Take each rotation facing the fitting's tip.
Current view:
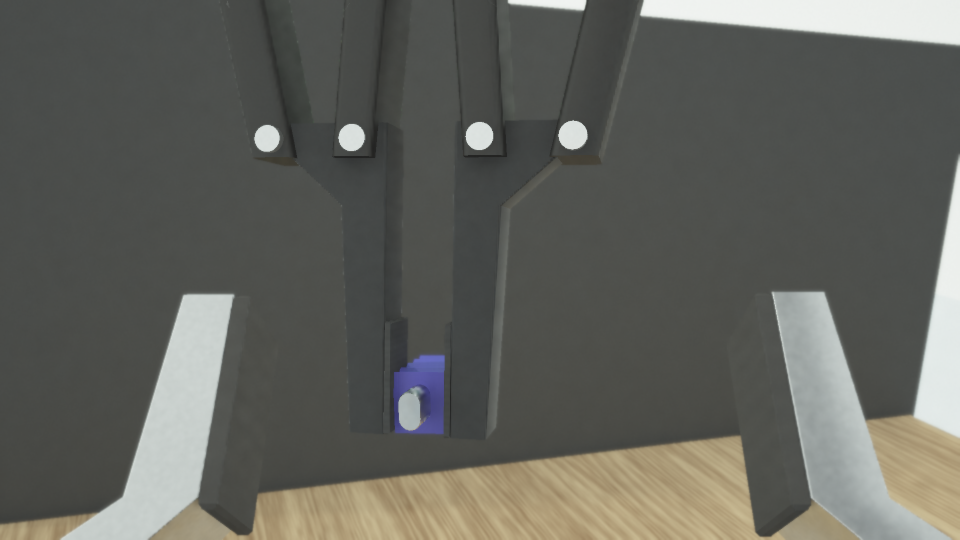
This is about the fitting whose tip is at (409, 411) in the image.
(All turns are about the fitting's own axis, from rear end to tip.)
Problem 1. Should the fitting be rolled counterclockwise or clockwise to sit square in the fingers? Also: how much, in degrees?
2° clockwise
